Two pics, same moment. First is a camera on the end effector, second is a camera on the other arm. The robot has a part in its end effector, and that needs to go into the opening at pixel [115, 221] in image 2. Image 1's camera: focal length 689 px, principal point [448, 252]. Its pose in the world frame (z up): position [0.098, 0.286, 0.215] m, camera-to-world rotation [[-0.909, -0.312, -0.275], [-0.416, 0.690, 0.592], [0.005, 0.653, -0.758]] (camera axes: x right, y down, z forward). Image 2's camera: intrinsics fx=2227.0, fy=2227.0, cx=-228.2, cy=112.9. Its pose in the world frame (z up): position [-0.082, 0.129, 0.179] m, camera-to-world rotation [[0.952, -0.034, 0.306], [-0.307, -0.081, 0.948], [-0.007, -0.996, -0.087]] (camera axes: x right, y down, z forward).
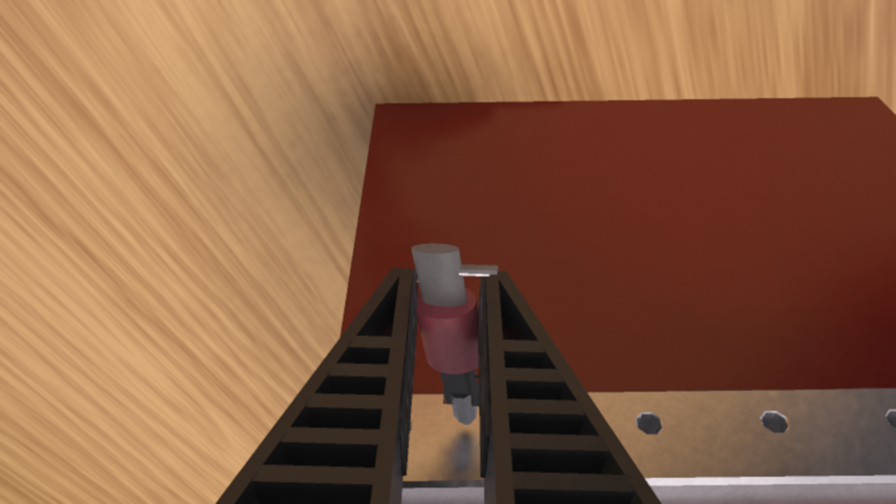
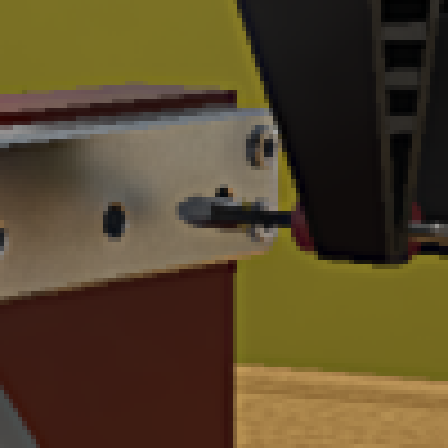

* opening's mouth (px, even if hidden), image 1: [524, 424]
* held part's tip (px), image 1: [467, 420]
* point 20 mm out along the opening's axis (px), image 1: [531, 350]
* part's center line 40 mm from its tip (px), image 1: [435, 251]
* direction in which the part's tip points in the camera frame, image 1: [0.13, 0.75, 0.65]
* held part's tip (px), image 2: [179, 210]
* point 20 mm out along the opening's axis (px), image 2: [251, 237]
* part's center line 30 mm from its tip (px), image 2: [406, 230]
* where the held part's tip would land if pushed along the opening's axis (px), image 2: [166, 208]
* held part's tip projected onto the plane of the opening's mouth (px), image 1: [467, 427]
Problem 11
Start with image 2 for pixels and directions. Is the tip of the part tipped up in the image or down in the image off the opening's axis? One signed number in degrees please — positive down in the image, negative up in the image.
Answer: +1
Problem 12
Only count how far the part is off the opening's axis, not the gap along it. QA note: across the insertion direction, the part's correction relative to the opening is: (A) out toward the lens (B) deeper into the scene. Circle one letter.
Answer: A
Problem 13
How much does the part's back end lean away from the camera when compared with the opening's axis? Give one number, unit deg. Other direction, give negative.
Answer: +7
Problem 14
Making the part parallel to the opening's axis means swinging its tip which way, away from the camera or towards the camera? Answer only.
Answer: away
